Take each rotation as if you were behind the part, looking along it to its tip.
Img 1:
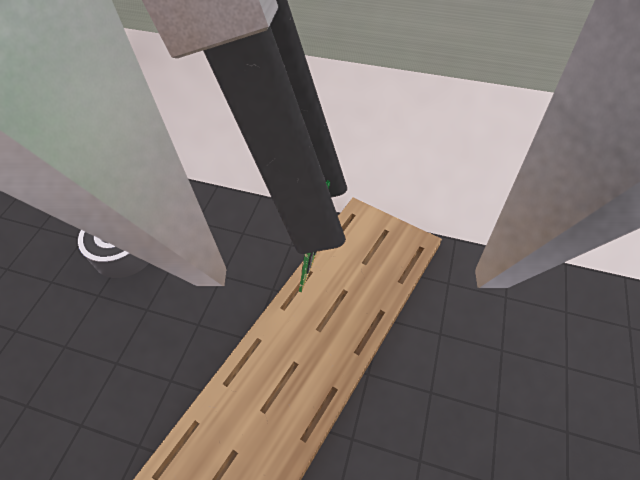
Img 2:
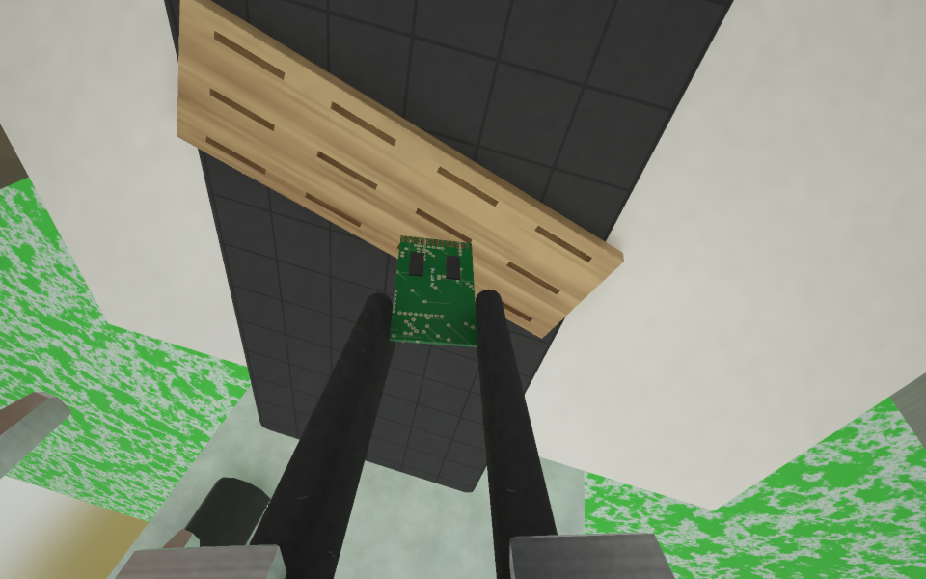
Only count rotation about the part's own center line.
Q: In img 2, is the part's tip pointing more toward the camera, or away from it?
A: away
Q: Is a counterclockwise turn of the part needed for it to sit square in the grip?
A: yes
